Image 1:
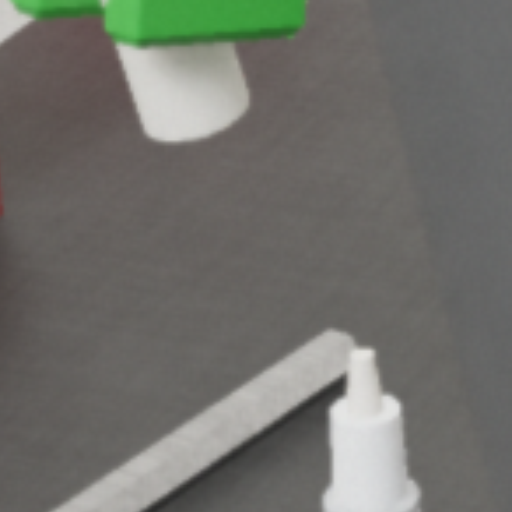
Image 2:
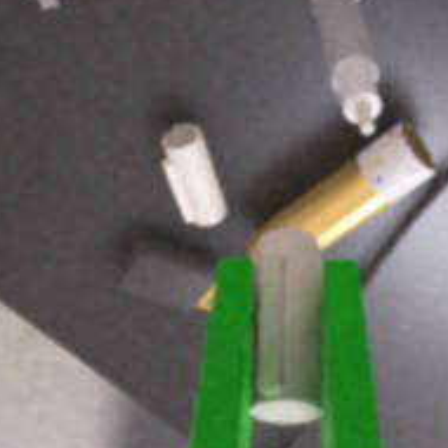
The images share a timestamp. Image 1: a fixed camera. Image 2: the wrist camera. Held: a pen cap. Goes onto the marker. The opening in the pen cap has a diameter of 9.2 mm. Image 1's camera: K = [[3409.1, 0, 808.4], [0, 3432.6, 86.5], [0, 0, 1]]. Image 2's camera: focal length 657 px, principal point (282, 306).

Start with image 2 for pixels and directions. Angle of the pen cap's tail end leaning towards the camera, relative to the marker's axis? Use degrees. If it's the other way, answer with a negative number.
-9

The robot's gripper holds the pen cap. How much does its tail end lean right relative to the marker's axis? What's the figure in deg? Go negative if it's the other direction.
-7

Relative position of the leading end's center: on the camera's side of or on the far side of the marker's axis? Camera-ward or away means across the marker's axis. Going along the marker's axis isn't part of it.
far side

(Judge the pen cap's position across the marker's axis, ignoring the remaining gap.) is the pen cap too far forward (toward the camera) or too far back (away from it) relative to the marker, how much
too far back, 2.3 mm
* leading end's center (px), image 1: (197, 115)
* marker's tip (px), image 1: (361, 354)
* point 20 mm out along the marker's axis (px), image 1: (350, 185)
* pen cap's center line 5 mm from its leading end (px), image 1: (184, 74)
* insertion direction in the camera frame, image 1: [0.01, 0.91, 0.41]
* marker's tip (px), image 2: (367, 129)
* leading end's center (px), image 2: (288, 244)
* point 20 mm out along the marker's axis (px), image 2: (385, 198)
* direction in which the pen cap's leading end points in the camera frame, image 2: [0.01, -0.89, 0.46]
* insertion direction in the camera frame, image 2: [-0.08, -0.79, 0.61]
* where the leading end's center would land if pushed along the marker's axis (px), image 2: (277, 156)
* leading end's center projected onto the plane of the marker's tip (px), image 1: (215, 320)
